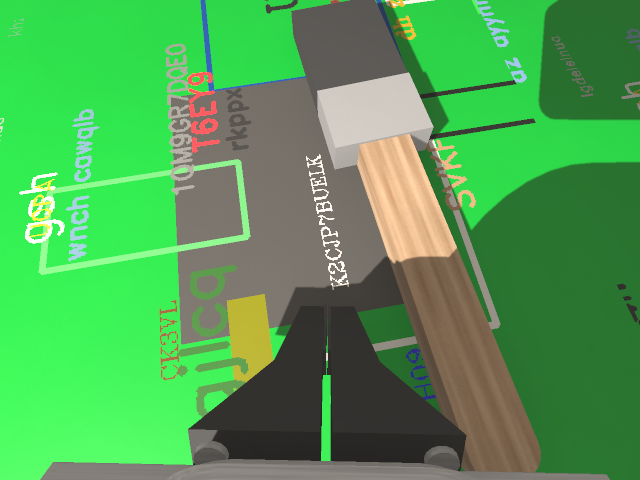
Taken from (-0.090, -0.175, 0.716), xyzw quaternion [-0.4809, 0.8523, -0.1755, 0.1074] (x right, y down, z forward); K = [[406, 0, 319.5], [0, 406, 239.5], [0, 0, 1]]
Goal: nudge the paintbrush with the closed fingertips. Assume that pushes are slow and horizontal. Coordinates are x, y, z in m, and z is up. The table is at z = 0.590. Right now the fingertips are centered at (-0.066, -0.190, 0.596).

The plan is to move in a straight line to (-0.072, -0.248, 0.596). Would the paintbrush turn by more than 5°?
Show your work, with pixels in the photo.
The push goes from (327, 316) to (492, 238).
In the photo, it goes mostly right.
The center of mass is at (385, 158).
The push's line passes below the center of mass.
Pushing right, below the center of mass, turns it counterclockwise.
Answer: Yes
